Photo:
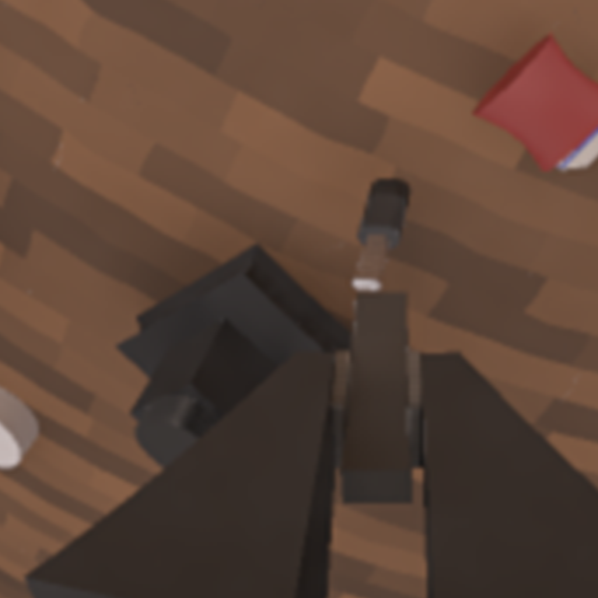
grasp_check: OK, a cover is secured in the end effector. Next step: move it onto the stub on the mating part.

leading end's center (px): (382,304)
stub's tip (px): (366,284)
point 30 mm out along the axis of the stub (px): (345,366)
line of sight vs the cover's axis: 36 degrees
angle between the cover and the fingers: 0 degrees
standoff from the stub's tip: 7.7 mm
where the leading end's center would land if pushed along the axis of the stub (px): (386,285)
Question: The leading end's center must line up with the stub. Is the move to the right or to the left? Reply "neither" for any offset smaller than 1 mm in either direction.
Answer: left
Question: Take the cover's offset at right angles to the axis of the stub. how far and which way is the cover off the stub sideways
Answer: 4.3 mm right
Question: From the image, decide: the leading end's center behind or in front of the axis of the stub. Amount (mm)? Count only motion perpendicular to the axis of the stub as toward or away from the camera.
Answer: in front, 0.9 mm
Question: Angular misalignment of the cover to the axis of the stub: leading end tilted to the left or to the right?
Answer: left
